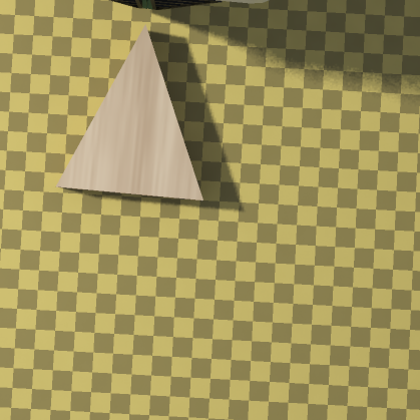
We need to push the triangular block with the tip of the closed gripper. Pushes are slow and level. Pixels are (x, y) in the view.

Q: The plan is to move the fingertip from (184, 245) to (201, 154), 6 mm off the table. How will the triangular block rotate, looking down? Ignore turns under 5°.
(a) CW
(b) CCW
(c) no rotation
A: b
